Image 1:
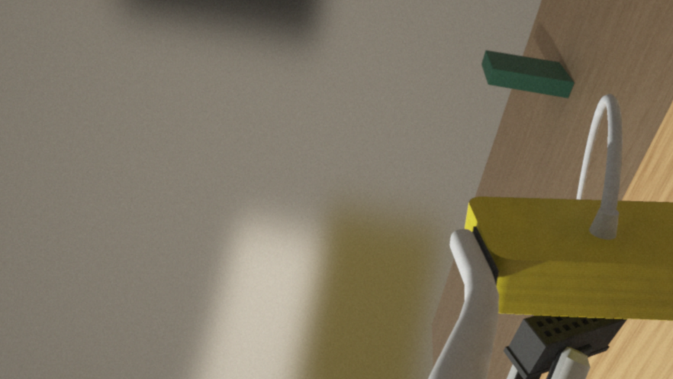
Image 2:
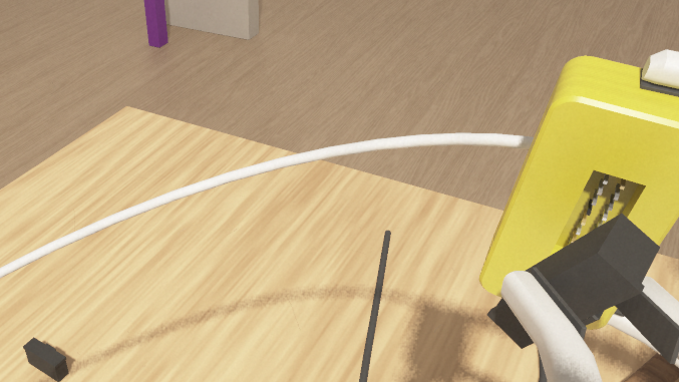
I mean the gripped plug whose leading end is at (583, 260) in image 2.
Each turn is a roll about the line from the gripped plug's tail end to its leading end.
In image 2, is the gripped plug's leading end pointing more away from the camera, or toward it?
away
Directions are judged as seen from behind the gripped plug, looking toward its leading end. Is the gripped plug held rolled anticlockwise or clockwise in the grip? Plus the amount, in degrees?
25 deg clockwise
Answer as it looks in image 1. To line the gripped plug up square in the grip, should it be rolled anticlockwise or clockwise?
clockwise
